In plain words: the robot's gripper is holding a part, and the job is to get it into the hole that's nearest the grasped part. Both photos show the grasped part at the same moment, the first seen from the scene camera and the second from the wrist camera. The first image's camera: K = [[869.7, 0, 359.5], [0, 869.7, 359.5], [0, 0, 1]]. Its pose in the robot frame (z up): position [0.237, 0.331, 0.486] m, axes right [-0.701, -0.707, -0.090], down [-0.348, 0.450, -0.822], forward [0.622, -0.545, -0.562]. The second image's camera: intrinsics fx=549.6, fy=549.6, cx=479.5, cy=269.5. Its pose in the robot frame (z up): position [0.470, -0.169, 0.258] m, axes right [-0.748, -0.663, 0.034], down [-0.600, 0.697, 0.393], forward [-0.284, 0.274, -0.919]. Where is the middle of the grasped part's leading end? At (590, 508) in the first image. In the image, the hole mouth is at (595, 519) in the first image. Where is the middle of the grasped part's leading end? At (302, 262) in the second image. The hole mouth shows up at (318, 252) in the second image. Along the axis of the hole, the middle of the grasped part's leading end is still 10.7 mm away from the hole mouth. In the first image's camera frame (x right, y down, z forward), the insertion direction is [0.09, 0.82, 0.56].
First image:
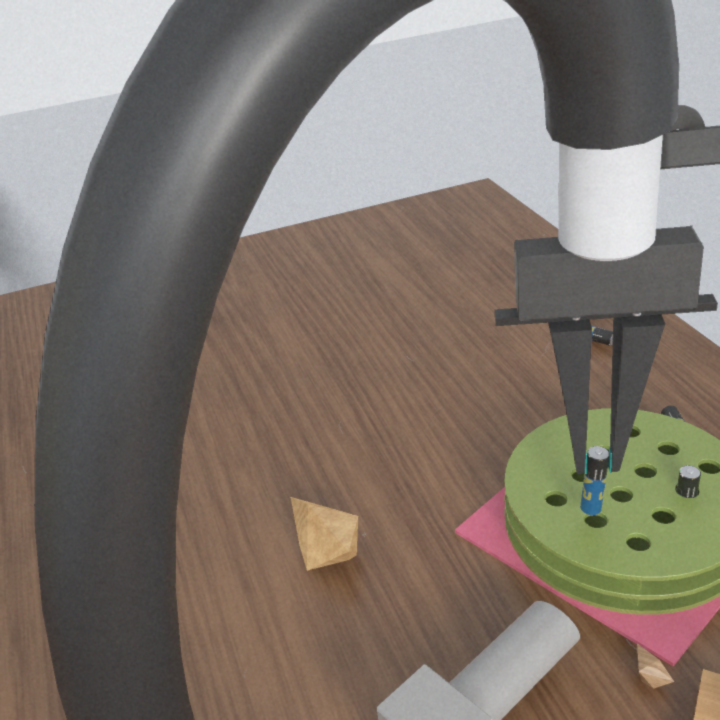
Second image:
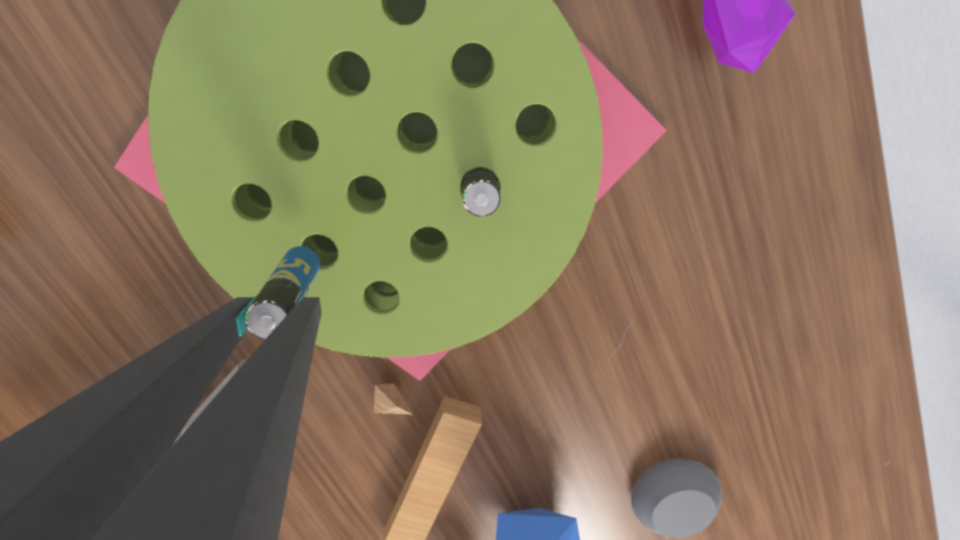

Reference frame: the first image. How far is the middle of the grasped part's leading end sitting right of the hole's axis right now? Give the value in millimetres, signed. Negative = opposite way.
-4.0
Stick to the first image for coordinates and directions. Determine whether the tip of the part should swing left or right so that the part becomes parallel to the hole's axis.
Right
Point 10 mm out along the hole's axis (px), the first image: (596, 508)
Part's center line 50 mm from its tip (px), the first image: (598, 452)
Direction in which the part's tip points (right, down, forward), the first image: [0.05, 0.82, 0.56]
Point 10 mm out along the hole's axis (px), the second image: (312, 261)
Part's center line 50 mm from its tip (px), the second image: (267, 321)
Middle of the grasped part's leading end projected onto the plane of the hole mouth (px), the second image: (308, 252)
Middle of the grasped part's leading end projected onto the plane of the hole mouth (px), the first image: (589, 519)
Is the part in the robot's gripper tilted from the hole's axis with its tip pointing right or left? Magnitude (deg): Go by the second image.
Left, 2.5°
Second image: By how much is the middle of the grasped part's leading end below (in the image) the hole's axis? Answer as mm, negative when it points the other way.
0.1
